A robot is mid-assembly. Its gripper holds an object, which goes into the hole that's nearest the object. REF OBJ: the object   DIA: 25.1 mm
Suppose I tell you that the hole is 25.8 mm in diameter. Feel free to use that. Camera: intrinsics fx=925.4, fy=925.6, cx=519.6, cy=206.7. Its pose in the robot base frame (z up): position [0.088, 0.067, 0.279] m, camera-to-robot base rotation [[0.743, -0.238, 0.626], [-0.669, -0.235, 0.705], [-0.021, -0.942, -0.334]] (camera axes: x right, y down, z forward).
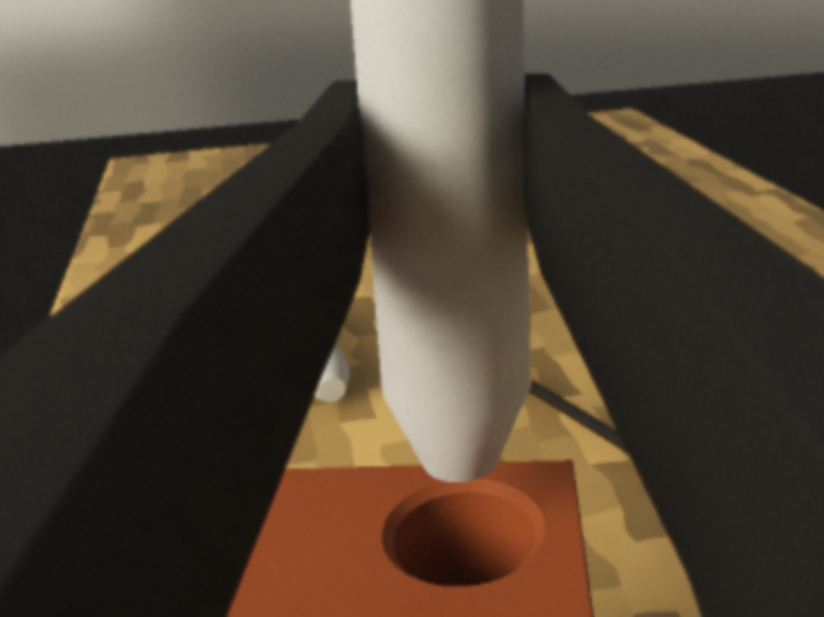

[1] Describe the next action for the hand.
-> It's lined up and straight, so push it straight in.
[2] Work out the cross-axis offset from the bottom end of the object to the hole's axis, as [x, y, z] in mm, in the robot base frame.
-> [-0.1, 0.1, 0.0]
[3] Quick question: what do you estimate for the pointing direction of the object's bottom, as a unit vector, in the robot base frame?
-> [0.00, 0.00, -1.00]
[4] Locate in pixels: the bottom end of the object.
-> (460, 458)
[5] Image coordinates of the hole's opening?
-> (463, 528)
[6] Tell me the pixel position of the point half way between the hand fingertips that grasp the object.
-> (445, 145)
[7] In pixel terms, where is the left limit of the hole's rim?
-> (391, 533)
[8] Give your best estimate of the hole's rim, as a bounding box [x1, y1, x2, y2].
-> [391, 484, 534, 578]
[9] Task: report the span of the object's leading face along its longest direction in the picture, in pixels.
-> 76
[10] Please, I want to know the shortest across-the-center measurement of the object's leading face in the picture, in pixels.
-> 44
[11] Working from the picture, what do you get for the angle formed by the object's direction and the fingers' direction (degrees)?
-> 90
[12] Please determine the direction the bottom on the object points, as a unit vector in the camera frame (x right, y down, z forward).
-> [0.02, 0.94, 0.33]
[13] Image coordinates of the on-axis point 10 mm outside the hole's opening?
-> (461, 481)
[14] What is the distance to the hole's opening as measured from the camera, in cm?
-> 17.7 cm
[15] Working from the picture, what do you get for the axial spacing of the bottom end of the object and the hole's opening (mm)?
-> 15
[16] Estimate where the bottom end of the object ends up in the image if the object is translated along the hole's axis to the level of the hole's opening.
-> (464, 528)
